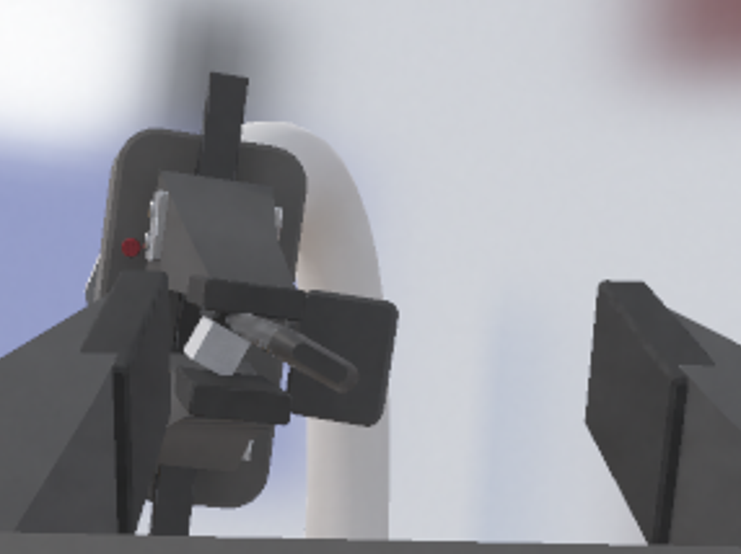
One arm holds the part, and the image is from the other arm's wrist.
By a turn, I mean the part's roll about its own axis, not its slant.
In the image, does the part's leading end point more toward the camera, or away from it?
Toward
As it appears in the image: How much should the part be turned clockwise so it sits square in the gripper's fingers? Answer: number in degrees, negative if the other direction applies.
-23
